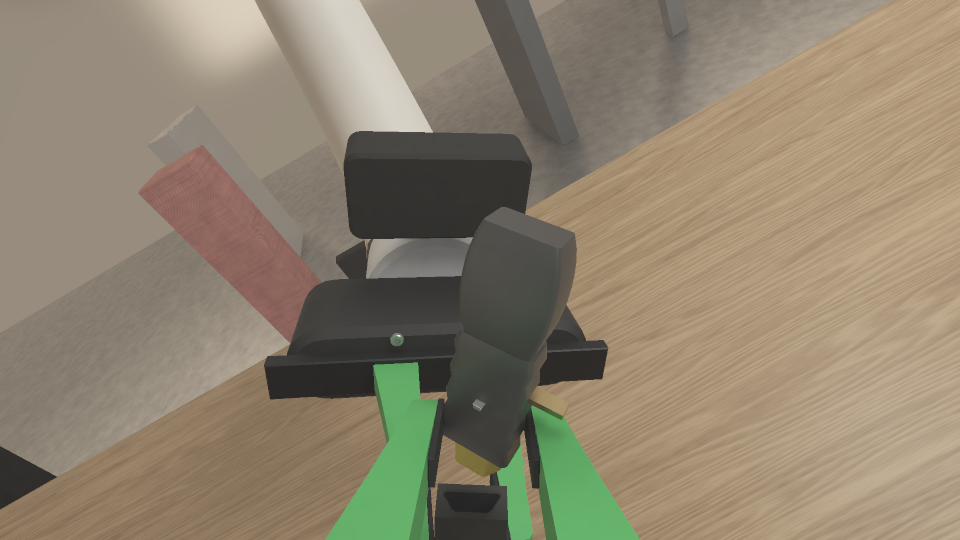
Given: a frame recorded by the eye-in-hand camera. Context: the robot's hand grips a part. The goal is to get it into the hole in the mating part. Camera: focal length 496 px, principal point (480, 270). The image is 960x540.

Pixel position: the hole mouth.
(471, 501)

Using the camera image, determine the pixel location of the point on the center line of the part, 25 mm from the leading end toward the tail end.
(492, 381)

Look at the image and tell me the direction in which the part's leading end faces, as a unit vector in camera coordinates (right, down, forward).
[-0.16, 0.84, 0.51]

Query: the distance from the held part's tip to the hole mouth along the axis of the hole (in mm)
7.8 mm

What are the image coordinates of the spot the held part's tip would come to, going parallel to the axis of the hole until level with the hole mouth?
(472, 484)

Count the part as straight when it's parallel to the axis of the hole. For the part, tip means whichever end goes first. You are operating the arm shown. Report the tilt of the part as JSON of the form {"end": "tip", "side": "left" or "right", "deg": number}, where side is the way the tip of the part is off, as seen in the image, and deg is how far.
{"end": "tip", "side": "left", "deg": 7}

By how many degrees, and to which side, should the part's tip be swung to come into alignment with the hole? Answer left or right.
7 degrees, right

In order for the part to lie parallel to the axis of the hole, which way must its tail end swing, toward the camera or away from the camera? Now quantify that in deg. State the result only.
toward, 1 deg

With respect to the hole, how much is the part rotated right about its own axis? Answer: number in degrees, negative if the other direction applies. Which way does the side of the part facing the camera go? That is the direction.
-28

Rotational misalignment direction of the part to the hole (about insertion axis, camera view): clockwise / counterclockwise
clockwise

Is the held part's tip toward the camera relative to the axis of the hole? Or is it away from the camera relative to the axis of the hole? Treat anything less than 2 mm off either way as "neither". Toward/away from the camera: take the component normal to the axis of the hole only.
away

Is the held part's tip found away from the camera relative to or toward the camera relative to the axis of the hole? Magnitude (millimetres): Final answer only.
away, 4.2 mm
